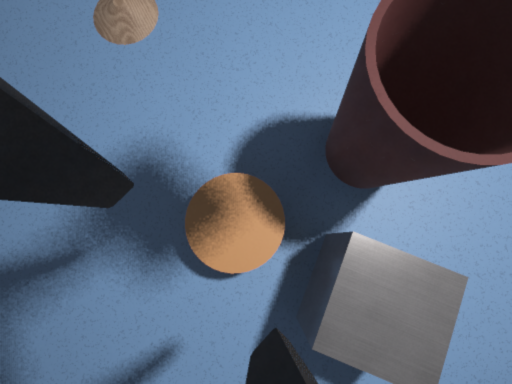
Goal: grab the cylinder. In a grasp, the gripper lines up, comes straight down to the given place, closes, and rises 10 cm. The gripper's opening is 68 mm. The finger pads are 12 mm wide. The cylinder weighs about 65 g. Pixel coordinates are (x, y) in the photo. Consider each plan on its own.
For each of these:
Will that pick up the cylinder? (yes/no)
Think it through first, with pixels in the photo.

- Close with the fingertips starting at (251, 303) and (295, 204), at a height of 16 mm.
Way in: clear.
The fingers overlap it by 8 mm from their tips.
They only catch its edge, so the first finger pushes it aside.
Answer: no

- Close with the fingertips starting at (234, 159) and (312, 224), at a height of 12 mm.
Way in: clear.
The fingers overlap it by 12 mm from their tips.
They only catch its edge, so the first finger pushes it aside.
Answer: no
